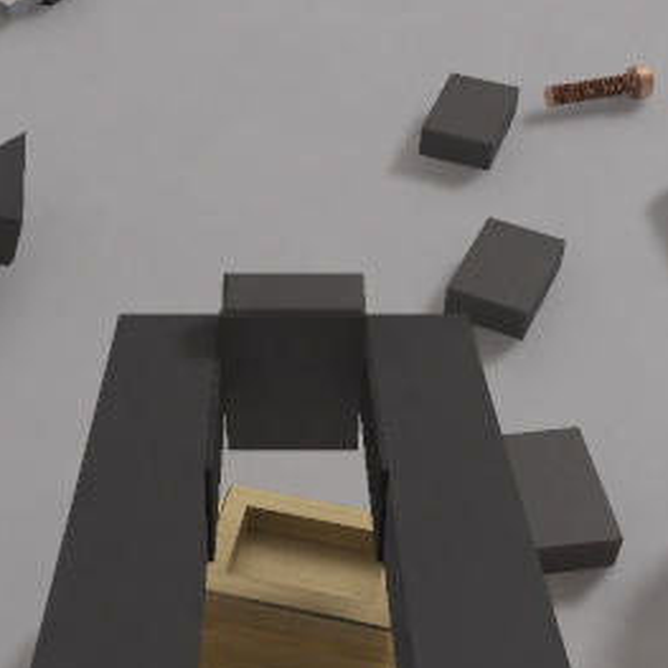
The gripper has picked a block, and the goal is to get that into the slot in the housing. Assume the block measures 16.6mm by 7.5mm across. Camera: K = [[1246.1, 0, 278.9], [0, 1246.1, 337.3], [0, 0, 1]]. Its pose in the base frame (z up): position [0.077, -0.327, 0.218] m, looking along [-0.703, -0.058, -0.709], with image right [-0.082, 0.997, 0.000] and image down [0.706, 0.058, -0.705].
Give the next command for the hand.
Turn the block 14 deg clockwise, as seen from its tail end. Shift the block 2.6 mm to the right and 4.3 mm nearer to the camera. Then guide it straight in.

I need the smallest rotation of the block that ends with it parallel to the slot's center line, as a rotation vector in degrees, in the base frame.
[0, 0, 0]

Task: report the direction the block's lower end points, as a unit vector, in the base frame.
[0.00, 0.00, -1.00]

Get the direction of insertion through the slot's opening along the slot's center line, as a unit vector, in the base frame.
[0.00, 0.00, -1.00]

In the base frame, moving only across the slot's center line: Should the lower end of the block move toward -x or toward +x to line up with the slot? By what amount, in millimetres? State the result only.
+x, 4.1 mm

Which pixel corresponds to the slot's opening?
(308, 552)

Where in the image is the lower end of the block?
(292, 432)

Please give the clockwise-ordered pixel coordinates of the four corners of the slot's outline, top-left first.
(247, 505), (390, 533), (374, 603), (224, 572)

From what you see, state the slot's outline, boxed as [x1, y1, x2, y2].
[224, 505, 390, 603]

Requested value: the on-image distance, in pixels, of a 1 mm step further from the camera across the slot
6.0

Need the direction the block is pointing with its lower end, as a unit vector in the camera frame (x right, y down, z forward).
[0.00, 0.71, 0.71]

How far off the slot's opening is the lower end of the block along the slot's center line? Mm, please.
20.7 mm

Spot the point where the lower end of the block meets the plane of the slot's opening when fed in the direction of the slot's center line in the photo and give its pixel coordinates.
(291, 527)

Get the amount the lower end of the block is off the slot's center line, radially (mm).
5.0 mm
